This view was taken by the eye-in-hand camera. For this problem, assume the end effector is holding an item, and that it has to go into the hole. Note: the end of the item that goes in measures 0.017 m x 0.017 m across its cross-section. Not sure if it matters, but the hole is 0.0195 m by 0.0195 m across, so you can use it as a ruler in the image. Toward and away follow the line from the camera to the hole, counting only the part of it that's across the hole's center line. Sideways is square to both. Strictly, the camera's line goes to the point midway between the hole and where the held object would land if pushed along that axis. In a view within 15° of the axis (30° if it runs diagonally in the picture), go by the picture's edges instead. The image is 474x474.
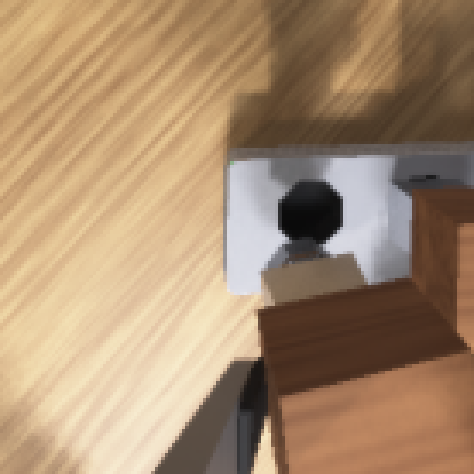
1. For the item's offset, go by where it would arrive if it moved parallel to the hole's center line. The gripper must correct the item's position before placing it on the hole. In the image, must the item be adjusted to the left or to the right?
To the right

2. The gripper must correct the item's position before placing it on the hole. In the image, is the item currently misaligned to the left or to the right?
To the left

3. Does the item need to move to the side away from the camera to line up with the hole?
No

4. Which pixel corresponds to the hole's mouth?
(311, 213)

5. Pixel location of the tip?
(298, 271)

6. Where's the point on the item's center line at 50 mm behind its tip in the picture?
(338, 355)

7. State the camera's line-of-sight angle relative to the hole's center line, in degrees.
18°

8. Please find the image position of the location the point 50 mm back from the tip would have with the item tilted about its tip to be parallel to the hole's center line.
(338, 353)

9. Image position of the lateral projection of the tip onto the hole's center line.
(328, 238)

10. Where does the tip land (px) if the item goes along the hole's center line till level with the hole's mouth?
(285, 242)
